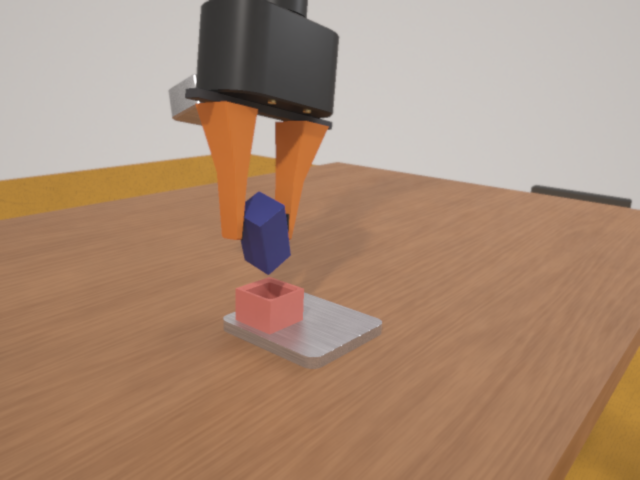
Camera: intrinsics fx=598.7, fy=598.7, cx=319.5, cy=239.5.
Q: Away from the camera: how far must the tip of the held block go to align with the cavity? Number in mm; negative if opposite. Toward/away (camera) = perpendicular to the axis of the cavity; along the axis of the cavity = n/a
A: -0.5
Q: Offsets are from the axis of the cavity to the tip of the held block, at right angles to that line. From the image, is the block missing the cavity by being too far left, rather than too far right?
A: Yes
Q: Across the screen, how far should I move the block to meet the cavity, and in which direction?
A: 2.1 mm to the right
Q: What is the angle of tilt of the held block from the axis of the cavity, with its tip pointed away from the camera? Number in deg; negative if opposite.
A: 29.9
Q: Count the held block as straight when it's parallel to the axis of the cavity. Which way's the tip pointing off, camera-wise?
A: Away from the camera.
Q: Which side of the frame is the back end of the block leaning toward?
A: Left
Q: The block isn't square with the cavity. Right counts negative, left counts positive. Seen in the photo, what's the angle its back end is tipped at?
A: 7.0°
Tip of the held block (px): [267, 257]
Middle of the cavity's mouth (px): [270, 288]
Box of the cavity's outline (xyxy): [243, 279, 296, 298]
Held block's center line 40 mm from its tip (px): [260, 216]
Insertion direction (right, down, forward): [-0.04, 0.96, 0.28]
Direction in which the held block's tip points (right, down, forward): [0.05, 0.69, 0.73]
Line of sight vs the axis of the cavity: 68.8 degrees
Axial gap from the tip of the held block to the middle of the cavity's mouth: 23.4 mm
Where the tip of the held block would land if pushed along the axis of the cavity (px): [267, 288]
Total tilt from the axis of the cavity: 30.7 degrees
